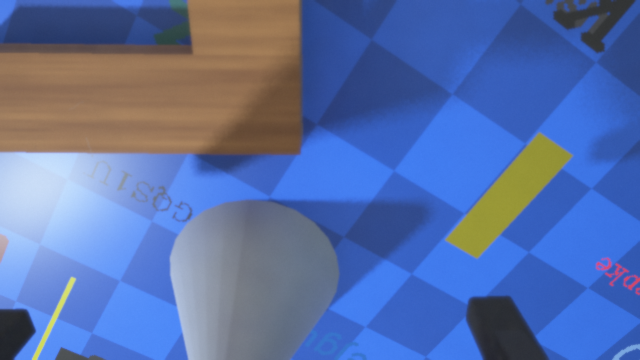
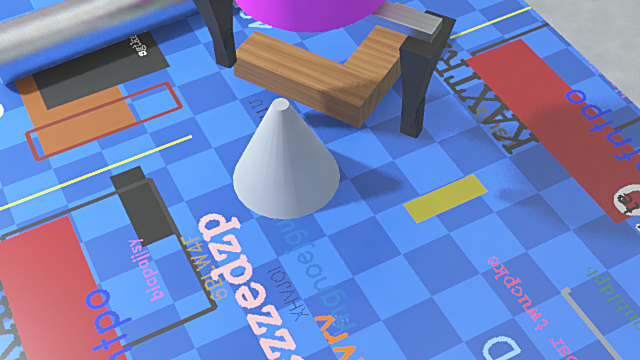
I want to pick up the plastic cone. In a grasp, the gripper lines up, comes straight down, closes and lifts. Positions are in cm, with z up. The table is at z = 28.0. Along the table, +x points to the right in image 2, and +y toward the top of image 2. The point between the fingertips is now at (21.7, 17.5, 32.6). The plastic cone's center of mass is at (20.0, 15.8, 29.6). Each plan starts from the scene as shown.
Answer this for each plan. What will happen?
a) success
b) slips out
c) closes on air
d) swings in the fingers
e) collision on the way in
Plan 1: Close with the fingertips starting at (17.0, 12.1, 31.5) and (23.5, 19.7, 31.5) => a
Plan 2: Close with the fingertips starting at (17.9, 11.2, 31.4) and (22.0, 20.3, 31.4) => a
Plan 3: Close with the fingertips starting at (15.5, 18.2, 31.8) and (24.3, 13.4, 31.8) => a
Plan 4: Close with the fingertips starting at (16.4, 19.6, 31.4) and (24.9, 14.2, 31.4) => b
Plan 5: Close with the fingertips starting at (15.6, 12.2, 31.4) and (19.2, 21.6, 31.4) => c
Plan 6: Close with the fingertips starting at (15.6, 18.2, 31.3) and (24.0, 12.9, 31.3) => a
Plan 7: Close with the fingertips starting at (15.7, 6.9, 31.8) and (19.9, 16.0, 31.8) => e
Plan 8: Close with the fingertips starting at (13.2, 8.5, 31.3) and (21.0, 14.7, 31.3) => e
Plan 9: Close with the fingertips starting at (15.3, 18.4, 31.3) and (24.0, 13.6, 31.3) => a
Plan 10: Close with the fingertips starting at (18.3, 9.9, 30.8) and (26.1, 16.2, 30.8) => c
